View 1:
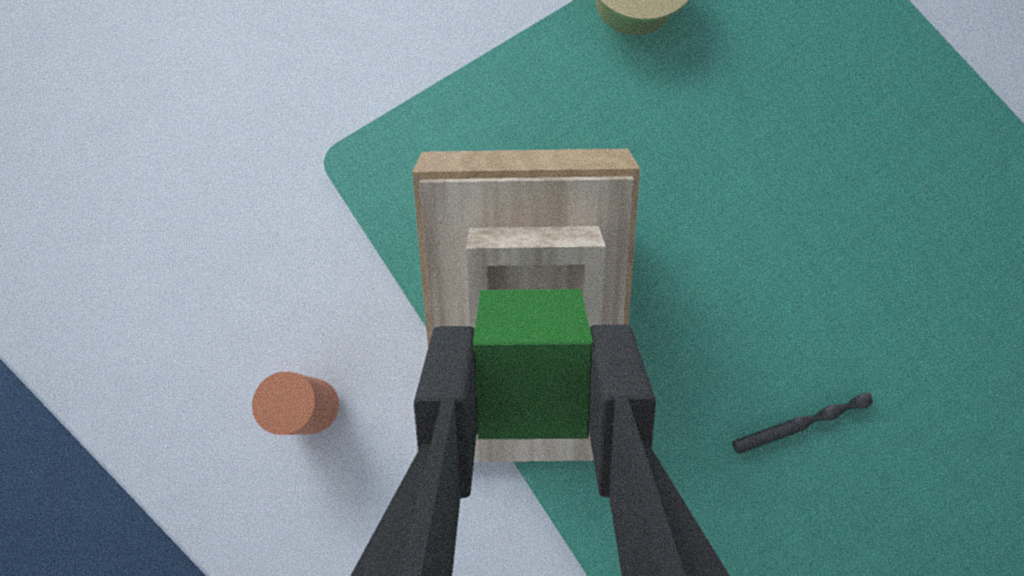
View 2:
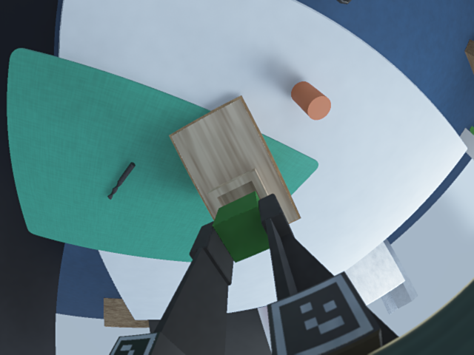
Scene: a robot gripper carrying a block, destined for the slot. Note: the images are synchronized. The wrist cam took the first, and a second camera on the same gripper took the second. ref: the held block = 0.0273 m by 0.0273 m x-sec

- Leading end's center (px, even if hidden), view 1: [531, 333]
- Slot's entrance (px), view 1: [535, 308]
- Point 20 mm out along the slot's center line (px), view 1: [538, 342]
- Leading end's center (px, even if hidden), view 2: [245, 216]
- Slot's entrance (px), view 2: [242, 206]
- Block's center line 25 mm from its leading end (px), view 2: [245, 232]
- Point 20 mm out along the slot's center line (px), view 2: [241, 214]
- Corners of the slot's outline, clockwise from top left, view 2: [217, 197], [251, 180], [268, 214], [234, 229]
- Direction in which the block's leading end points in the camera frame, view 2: [0.02, -0.21, 0.98]
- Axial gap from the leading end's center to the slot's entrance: 19.2 mm
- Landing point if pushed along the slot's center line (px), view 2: [246, 207]
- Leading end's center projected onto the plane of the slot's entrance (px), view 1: [529, 301]
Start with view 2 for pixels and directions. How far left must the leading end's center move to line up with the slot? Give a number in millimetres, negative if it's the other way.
+3.1
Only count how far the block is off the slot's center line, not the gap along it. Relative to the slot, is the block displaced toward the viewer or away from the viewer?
Away from the viewer
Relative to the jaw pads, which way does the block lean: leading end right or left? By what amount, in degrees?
0 degrees
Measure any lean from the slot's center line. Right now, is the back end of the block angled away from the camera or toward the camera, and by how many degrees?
Away from the camera, 2 degrees
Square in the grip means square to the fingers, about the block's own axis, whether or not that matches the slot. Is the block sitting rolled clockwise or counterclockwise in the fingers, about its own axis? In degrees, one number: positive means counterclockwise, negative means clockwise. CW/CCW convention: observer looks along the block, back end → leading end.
0
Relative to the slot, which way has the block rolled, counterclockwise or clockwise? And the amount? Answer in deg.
0 degrees
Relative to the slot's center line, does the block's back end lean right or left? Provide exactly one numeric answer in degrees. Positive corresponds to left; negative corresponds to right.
-2
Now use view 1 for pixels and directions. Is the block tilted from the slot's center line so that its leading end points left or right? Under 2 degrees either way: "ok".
ok
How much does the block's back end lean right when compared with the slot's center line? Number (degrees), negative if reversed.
-1
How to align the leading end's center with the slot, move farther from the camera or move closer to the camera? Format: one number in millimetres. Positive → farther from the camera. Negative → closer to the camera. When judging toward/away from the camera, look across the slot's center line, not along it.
+2.8
